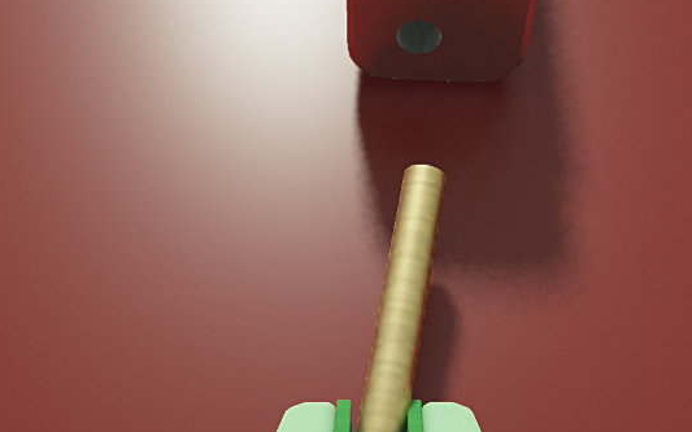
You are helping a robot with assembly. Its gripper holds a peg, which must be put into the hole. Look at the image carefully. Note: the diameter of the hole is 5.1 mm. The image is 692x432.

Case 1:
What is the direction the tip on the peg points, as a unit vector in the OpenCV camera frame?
[0.17, -0.84, 0.52]

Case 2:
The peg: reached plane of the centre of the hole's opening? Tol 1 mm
no

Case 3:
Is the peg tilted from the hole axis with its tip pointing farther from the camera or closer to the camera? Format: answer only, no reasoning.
closer

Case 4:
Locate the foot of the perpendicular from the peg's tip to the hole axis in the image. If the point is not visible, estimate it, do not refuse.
(416, 175)

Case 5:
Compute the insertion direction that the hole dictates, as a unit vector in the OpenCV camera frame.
[0.04, -0.76, 0.65]

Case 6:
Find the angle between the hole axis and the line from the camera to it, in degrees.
41.7°

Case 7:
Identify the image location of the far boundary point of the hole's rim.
(418, 53)

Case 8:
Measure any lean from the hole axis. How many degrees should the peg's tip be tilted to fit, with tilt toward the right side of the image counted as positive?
-7.9°

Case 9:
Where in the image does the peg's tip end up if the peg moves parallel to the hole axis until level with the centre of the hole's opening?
(426, 37)

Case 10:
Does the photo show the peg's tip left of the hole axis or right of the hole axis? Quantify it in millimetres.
right, 0.8 mm

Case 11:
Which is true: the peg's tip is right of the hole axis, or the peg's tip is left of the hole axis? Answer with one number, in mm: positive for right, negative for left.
0.8

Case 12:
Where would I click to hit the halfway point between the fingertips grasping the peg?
(378, 418)

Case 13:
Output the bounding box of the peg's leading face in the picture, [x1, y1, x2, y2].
[404, 164, 445, 187]

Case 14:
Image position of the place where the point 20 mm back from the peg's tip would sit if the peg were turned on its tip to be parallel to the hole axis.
(423, 355)

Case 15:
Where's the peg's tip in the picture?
(425, 176)

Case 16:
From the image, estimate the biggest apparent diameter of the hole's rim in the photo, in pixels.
45 px

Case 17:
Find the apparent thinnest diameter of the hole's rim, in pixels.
33 px

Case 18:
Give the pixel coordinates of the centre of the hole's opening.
(418, 36)
